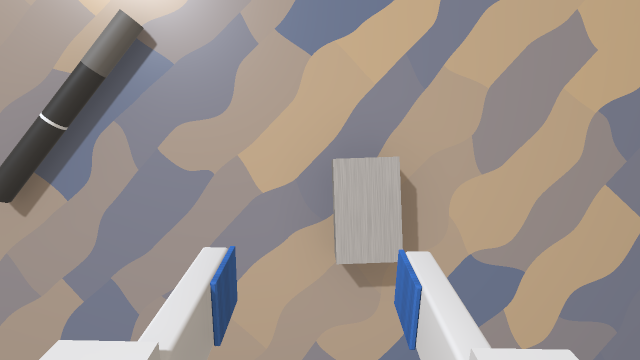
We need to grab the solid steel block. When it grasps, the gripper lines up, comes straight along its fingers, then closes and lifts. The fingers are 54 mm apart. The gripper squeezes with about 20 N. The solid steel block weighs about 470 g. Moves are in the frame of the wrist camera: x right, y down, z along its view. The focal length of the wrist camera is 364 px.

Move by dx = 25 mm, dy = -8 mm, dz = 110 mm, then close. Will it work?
Yes.

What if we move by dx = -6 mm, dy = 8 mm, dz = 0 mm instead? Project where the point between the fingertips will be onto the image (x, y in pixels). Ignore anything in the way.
(299, 298)

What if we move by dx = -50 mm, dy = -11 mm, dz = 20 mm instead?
(189, 234)

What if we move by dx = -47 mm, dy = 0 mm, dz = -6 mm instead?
(170, 280)

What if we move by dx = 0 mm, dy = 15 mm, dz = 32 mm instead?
(317, 290)

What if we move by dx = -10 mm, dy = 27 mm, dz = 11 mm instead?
(290, 339)

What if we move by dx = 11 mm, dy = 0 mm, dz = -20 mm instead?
(353, 292)

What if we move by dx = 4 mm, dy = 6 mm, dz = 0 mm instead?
(327, 291)

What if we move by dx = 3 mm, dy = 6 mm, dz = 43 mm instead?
(324, 264)
